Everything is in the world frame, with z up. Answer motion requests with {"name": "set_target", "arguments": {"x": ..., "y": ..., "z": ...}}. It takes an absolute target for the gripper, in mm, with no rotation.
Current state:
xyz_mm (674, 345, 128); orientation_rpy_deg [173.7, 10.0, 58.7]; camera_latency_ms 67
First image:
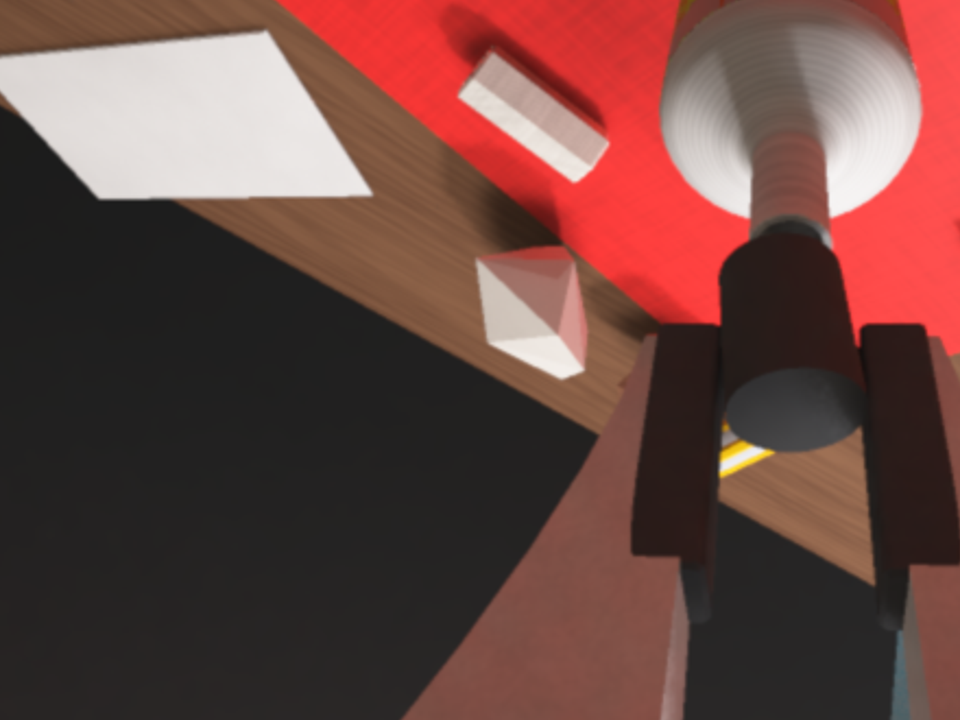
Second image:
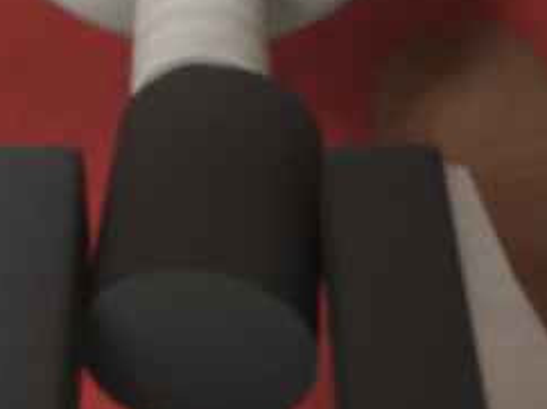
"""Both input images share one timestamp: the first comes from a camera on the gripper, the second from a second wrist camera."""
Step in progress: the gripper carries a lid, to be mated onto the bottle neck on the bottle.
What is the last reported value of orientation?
[173.7, 10.0, 58.7]
